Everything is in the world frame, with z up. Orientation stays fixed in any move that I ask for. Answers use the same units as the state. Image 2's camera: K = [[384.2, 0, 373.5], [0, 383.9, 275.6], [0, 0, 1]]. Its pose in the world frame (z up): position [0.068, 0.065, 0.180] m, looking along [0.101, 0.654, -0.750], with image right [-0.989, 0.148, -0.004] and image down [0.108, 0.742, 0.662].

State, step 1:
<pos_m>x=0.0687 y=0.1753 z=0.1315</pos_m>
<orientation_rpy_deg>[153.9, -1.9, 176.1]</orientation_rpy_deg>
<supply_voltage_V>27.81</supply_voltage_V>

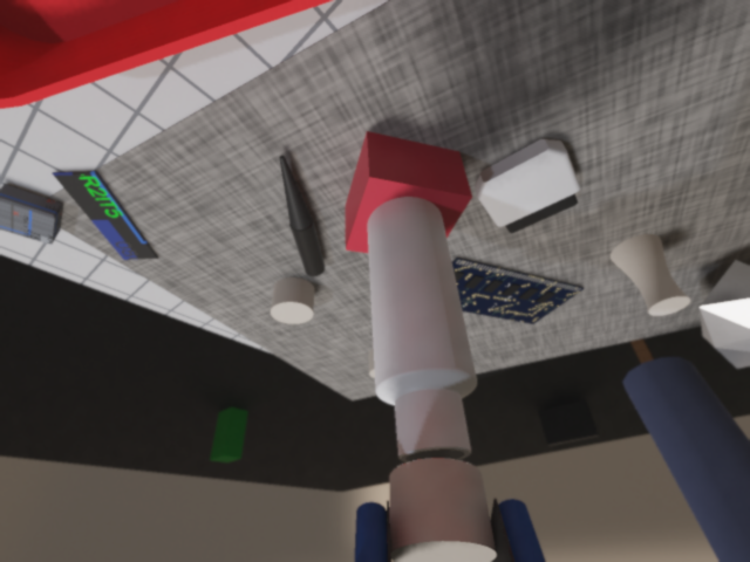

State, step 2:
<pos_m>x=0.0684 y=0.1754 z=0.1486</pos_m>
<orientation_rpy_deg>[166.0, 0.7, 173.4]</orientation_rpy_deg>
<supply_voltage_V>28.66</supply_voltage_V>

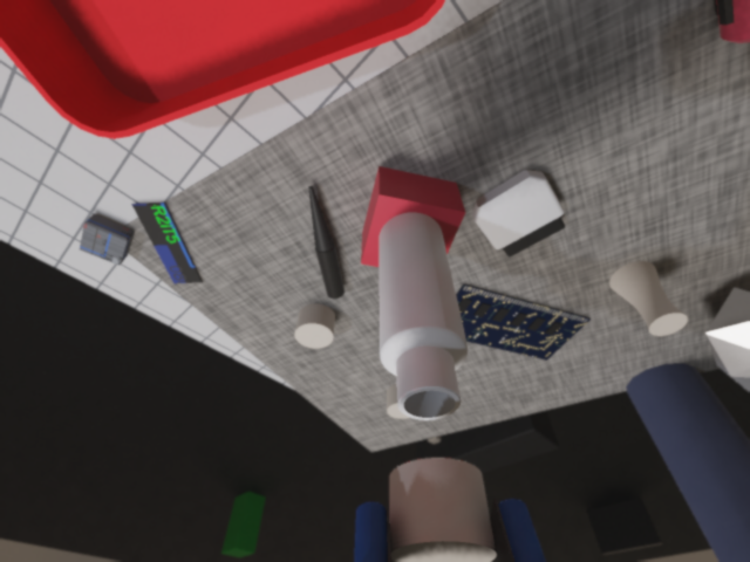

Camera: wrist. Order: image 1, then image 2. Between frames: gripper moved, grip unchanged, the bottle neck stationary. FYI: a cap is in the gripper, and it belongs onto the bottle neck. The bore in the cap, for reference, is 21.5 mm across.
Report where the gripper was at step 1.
x=0.0687 y=0.1753 z=0.1315
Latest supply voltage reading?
28.66 V
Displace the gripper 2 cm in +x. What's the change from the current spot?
x=0.0200 y=0.0000 z=0.0000
